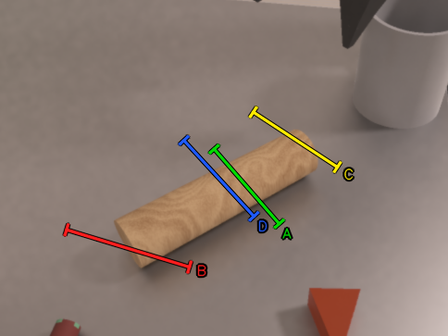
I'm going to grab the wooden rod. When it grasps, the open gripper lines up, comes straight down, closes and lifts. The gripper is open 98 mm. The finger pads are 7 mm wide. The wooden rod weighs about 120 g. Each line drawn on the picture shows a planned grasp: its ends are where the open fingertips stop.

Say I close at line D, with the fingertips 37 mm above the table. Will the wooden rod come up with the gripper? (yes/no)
no
